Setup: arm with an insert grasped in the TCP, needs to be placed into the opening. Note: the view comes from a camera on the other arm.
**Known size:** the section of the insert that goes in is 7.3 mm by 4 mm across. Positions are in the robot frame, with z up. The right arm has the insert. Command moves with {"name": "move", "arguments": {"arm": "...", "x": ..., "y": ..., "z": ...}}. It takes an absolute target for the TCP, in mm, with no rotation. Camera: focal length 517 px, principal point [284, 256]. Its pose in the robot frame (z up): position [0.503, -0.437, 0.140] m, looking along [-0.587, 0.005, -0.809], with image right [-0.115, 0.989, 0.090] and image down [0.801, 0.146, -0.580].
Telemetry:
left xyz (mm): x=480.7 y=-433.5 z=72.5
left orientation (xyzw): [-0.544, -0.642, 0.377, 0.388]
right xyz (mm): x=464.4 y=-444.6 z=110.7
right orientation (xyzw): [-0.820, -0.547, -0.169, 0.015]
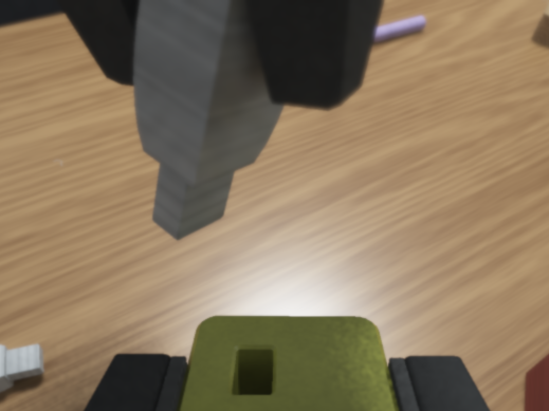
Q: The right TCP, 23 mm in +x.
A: {"name": "move", "arguments": {"arm": "right", "x": 487.4, "y": -444.6, "z": 110.7}}
